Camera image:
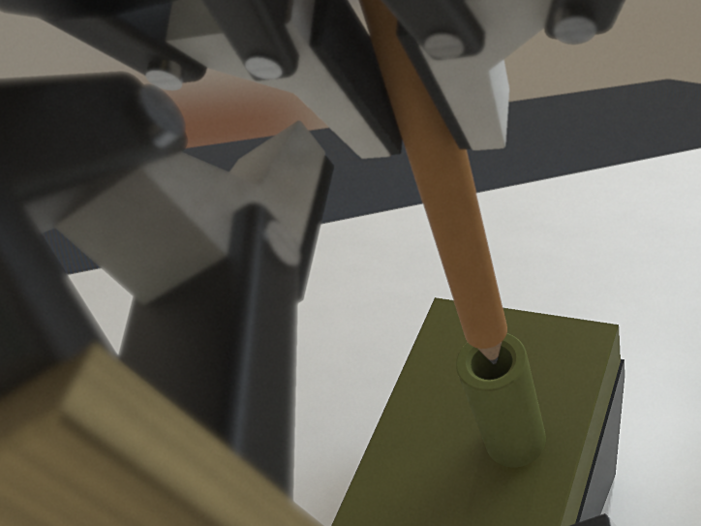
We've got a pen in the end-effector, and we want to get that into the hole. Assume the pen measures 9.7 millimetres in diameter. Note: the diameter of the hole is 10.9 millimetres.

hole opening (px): (490, 359)
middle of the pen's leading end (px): (494, 362)
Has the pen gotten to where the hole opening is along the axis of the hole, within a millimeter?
no
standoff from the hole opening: 10 mm
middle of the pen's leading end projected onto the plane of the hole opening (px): (501, 384)
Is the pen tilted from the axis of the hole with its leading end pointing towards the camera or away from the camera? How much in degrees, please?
0°
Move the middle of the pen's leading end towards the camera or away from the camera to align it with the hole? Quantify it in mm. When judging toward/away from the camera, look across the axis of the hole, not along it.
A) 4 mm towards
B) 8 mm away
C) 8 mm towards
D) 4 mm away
B
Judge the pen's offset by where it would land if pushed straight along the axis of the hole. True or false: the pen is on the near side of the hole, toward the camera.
True
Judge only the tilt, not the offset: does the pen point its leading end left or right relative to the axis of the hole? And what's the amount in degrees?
left, 1°
